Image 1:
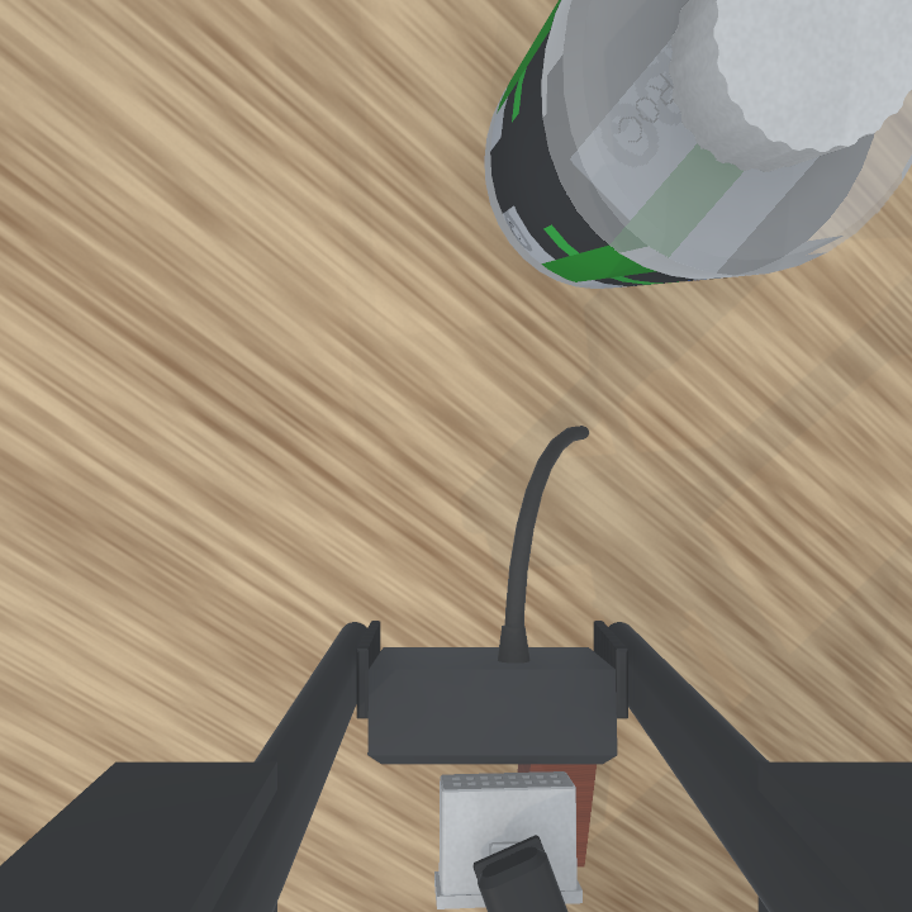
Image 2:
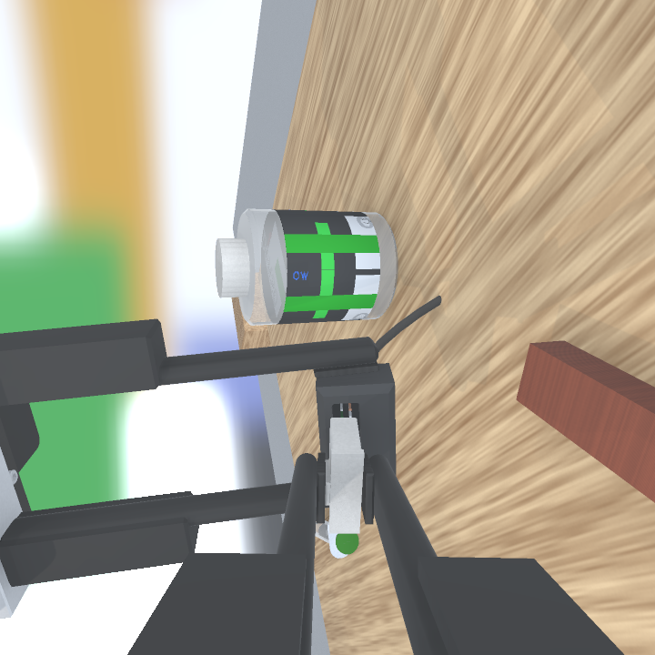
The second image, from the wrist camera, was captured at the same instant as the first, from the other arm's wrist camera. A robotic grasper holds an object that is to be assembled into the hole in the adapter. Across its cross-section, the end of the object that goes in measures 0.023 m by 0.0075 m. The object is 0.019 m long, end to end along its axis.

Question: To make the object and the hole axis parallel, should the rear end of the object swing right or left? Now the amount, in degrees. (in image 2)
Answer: left, 1.3 degrees
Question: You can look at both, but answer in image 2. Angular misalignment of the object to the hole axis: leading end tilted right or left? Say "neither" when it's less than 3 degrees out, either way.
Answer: neither
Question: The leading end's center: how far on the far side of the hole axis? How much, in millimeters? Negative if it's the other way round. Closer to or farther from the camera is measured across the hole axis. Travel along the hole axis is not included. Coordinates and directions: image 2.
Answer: 2
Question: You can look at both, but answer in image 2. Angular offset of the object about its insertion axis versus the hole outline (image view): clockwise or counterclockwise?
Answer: clockwise
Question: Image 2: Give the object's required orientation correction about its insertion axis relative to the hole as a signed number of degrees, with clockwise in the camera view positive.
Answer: -4.8°
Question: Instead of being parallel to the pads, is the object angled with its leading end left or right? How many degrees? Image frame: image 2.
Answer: left, 1.3 degrees
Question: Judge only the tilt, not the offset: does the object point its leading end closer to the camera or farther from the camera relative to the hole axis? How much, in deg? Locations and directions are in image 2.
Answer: closer, 0.3 degrees
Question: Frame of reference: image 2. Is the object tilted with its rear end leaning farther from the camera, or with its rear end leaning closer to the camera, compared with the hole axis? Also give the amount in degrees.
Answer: farther, 0.3 degrees
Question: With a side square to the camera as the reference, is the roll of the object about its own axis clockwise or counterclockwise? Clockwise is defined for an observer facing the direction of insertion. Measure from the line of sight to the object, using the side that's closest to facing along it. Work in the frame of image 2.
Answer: clockwise
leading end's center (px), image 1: [506, 780]
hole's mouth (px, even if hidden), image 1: [514, 752]
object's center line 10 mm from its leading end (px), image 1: [506, 840]
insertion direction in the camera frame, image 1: [0.00, -0.99, 0.12]
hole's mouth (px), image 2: [347, 438]
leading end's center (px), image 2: [342, 451]
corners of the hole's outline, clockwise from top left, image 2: [331, 404], [359, 402], [362, 471], [335, 472]
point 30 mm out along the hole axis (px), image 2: [352, 509]
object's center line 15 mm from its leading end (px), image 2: [345, 485]
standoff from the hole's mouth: 4 mm
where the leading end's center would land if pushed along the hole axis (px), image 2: [341, 443]
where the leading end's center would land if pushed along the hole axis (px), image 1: [506, 755]
